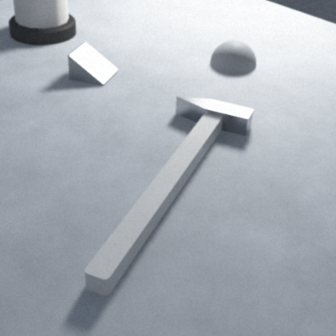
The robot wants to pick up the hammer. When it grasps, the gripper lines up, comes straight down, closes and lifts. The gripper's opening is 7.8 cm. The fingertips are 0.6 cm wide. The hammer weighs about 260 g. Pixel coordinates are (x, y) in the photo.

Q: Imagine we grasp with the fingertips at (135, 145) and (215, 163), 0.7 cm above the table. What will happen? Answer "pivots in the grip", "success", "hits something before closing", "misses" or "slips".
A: pivots in the grip
